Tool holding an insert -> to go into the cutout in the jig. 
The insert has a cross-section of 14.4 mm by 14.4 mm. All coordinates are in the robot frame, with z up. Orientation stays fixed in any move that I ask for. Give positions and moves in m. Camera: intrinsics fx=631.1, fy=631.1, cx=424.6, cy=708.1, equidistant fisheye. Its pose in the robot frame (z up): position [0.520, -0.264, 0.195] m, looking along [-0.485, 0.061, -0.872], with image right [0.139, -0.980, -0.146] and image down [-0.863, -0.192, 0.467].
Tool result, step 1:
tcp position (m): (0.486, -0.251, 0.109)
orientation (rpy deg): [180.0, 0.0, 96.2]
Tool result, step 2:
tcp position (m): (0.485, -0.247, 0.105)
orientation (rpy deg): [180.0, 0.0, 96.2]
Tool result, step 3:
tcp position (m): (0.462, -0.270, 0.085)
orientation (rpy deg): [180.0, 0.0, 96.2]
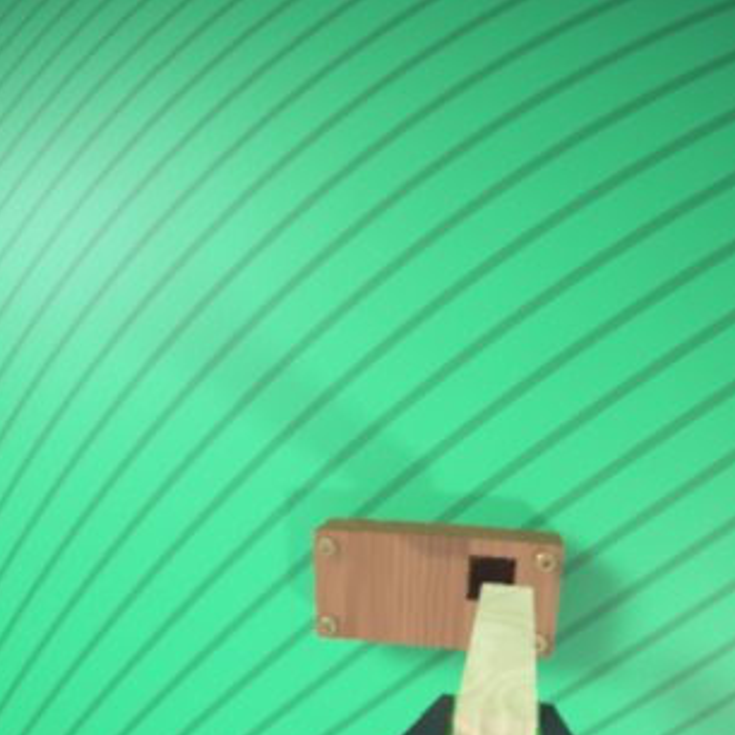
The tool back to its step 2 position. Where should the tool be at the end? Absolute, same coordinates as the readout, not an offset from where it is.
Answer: (0.485, -0.247, 0.105)
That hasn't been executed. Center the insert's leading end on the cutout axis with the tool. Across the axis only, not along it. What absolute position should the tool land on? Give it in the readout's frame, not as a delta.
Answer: (0.462, -0.264, 0.085)
